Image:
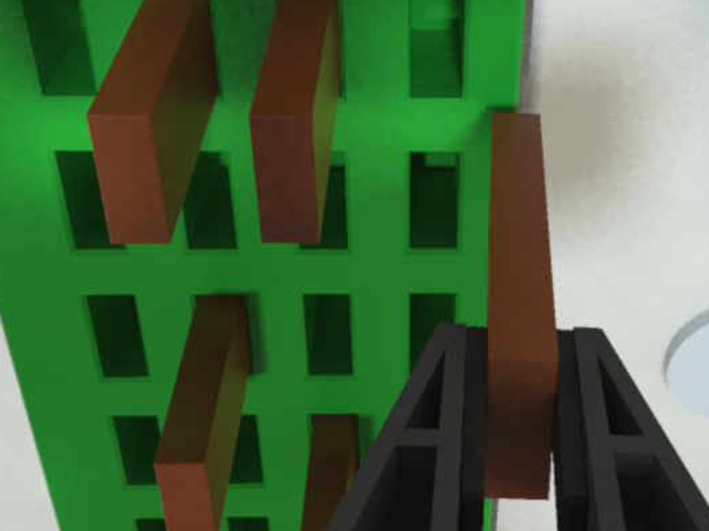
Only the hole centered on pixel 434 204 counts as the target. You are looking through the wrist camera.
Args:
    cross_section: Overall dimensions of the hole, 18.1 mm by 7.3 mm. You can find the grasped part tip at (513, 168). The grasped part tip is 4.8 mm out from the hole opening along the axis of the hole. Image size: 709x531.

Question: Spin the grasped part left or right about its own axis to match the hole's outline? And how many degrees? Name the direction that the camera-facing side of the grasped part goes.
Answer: right, 1°

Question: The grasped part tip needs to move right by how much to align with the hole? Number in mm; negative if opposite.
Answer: -11.5

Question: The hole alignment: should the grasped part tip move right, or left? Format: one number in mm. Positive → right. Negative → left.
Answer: -11.5

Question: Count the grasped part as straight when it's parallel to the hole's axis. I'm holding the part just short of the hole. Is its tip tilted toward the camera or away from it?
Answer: Away from the camera.

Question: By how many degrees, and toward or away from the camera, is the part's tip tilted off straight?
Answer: 8 degrees, away from the camera.

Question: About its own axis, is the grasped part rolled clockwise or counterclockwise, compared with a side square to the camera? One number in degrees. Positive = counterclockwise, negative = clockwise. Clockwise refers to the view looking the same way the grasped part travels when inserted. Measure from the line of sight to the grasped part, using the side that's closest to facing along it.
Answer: -3

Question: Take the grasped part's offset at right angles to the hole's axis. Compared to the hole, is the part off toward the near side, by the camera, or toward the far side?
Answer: Toward the near side, 9.4 mm.

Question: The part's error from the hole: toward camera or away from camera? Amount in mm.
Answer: Toward camera, 9.4 mm.

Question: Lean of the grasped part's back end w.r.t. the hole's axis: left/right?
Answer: left
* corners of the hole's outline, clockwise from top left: (409, 154), (460, 154), (457, 251), (408, 251)
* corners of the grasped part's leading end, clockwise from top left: (491, 111), (540, 113), (534, 223), (488, 221)
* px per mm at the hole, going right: 6.9
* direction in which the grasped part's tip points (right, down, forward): [0.02, -0.40, 0.92]
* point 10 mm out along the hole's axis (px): (434, 251)
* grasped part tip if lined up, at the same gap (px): (434, 226)
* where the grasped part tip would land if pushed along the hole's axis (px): (511, 147)
